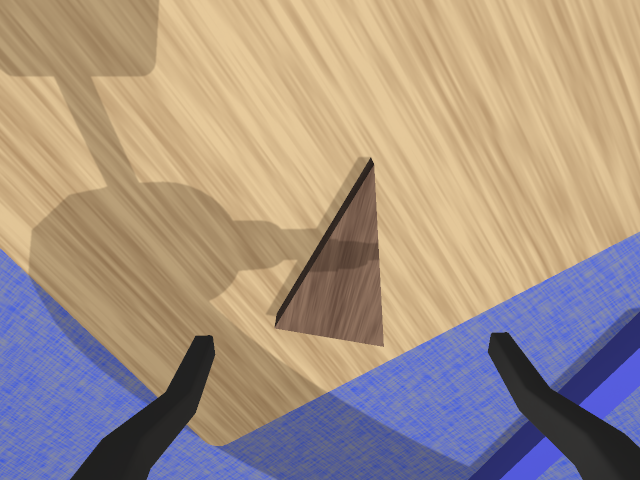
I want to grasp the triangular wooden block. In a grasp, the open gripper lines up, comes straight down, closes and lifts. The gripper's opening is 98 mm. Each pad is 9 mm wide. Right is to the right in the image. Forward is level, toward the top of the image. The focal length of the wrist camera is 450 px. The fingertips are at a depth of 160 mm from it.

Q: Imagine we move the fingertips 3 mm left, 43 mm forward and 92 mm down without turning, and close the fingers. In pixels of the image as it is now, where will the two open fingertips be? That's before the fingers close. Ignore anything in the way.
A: (239, 162) and (434, 159)

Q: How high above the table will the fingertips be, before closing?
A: 5 mm

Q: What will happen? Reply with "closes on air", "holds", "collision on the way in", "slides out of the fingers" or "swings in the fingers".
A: holds
